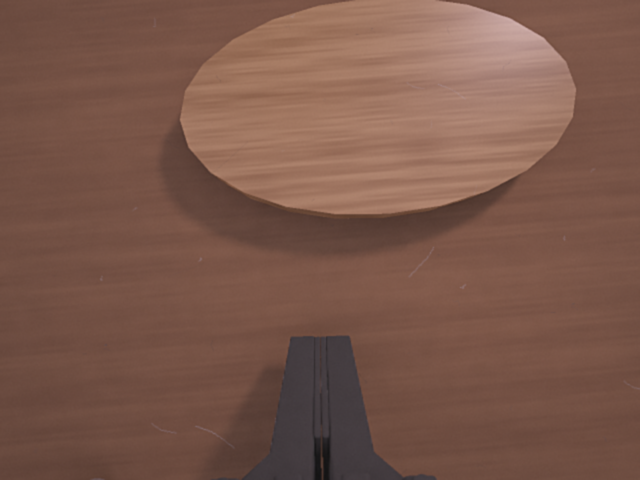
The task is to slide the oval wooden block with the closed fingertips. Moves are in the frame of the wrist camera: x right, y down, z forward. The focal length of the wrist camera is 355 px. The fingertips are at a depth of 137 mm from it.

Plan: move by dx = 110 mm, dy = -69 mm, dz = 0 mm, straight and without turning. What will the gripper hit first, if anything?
Nothing

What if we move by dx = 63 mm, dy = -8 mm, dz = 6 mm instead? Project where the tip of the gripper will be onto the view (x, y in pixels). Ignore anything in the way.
(476, 337)

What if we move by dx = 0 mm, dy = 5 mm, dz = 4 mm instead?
(320, 371)

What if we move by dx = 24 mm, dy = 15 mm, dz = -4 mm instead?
(384, 404)
